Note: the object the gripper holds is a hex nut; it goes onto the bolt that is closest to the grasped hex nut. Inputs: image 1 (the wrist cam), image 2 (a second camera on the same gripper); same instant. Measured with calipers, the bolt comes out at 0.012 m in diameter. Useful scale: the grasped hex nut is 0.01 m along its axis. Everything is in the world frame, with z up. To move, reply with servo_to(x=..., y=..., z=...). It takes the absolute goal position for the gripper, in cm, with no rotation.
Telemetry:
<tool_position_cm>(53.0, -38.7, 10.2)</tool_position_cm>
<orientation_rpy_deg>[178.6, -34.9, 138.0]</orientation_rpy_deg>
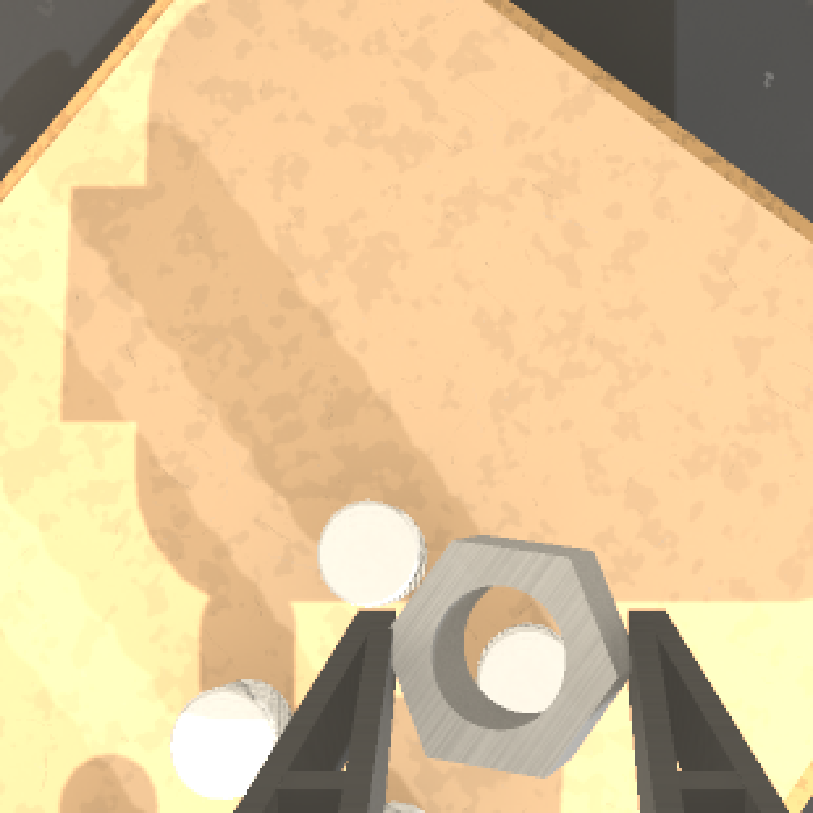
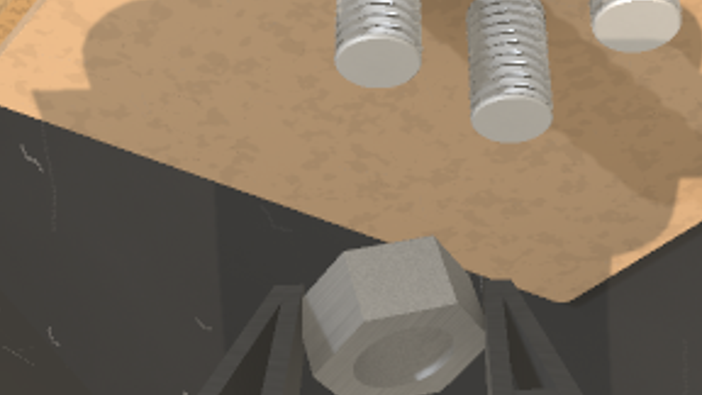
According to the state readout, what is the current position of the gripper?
(53.0, -38.7, 10.2)
